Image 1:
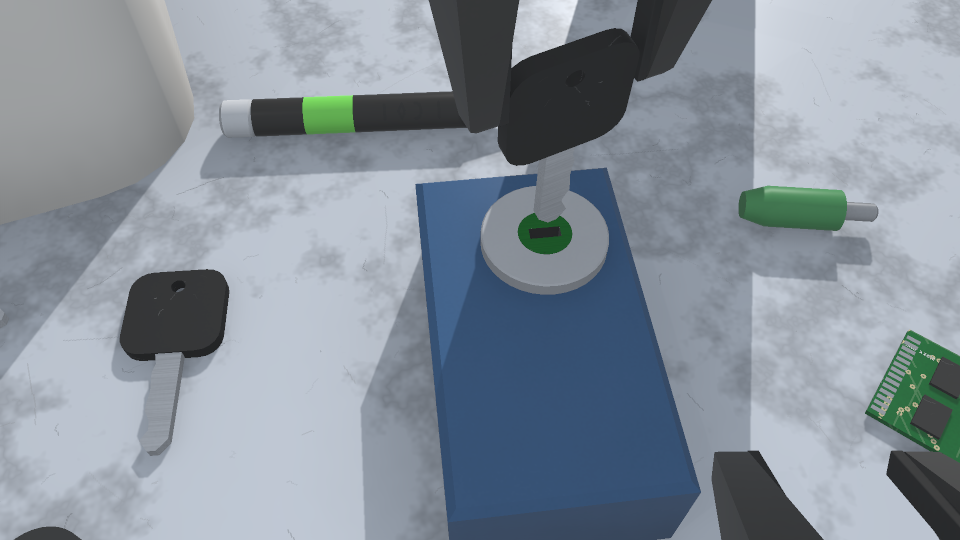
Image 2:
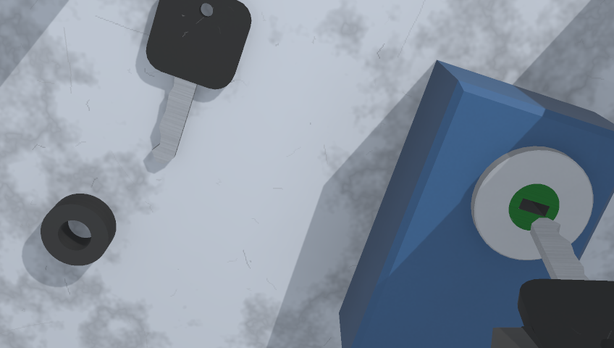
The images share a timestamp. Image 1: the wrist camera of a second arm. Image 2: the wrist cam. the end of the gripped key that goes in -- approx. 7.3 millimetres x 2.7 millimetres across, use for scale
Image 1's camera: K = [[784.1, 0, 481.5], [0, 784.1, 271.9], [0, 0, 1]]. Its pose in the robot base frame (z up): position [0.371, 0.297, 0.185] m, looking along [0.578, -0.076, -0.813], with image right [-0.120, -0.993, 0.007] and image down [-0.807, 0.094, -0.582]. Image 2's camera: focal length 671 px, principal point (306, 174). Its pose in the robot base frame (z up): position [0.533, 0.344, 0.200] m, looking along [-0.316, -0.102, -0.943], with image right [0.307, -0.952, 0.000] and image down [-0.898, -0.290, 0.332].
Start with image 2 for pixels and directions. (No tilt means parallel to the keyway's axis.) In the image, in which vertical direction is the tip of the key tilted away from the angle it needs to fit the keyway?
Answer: Up
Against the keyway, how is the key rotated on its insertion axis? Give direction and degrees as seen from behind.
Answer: Anticlockwise 18°
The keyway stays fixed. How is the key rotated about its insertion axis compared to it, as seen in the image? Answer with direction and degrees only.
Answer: counterclockwise 18 degrees
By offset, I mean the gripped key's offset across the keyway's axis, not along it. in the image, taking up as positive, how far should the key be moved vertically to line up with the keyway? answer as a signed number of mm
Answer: +1.1 mm
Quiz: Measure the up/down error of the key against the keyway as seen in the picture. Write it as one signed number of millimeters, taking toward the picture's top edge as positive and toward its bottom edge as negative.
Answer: -1.1 mm
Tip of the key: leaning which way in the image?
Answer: Right
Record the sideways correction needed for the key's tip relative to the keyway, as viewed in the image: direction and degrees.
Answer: Left, 3°
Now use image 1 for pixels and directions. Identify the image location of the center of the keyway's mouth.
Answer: (544, 232)
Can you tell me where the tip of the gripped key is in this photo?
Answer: (549, 216)
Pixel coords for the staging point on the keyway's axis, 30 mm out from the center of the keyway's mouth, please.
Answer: (555, 144)
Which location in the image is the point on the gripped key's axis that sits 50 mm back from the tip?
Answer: (571, 67)
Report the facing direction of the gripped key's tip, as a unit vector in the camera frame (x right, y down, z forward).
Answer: [0.00, 0.47, 0.88]
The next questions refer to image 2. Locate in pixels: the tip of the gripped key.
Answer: (542, 222)
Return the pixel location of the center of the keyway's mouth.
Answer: (534, 207)
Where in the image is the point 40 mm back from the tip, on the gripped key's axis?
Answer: (593, 323)
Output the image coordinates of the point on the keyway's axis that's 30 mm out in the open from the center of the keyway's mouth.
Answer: (577, 258)
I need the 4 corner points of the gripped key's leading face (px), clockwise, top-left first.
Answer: (539, 217), (547, 218), (546, 227), (537, 227)
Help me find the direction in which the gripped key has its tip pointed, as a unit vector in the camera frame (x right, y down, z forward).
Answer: [0.06, -0.44, 0.90]
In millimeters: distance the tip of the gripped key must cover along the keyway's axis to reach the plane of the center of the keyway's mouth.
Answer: 7.4 mm
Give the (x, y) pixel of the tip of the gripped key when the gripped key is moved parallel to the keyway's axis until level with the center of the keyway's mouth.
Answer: (533, 211)
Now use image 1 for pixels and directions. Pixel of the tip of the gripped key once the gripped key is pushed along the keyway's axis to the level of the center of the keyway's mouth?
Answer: (546, 235)
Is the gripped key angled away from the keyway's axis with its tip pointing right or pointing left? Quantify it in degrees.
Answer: left, 1°
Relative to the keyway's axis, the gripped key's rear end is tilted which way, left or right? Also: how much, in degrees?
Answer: right, 1°
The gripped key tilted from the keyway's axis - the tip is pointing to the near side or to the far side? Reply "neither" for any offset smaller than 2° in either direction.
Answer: far side
